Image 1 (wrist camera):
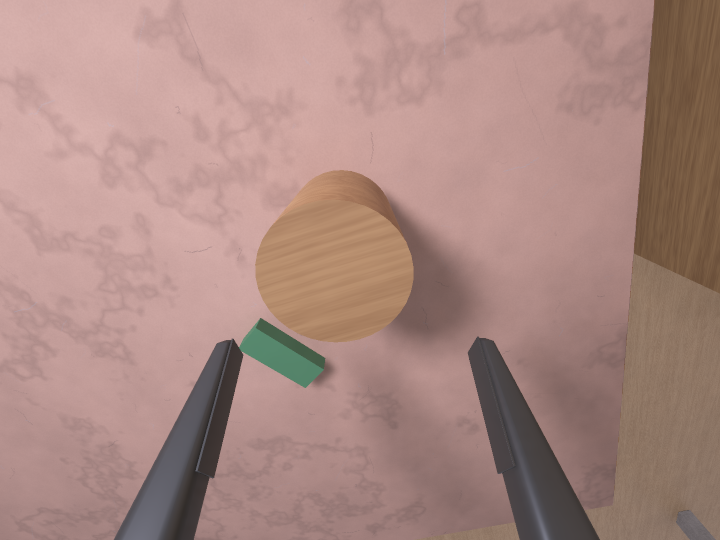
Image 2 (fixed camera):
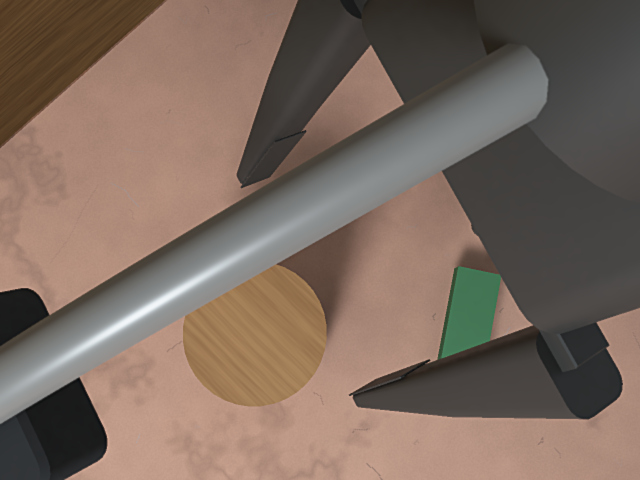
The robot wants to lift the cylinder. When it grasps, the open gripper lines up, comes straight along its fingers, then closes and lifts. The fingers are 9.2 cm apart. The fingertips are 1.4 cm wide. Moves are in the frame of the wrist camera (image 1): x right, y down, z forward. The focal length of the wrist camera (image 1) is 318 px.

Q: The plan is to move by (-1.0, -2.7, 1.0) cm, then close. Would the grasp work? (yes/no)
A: yes

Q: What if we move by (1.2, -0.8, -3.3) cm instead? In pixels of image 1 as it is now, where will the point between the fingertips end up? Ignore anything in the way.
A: (396, 345)

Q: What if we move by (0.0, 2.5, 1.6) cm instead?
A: (356, 393)

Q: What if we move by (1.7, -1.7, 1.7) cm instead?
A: (394, 299)

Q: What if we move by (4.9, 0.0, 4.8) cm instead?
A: (446, 324)
